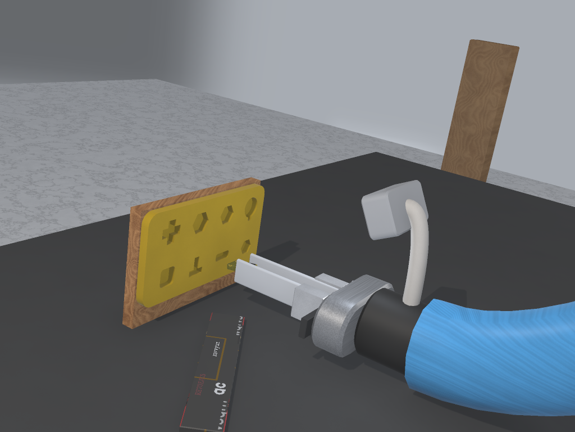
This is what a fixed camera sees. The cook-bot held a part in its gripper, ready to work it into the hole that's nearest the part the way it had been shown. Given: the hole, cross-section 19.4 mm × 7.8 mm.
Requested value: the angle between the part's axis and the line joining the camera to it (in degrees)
55°
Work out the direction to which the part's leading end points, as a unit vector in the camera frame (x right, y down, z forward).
[-0.84, -0.16, 0.52]
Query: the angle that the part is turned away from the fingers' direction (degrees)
8°
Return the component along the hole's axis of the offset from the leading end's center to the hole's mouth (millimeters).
12.4 mm
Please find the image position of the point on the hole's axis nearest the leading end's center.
(232, 260)
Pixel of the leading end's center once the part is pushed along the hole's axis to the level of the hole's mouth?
(221, 259)
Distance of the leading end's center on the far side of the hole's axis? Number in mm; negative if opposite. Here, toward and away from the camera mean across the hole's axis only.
2.2
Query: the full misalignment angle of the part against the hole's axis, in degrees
8°
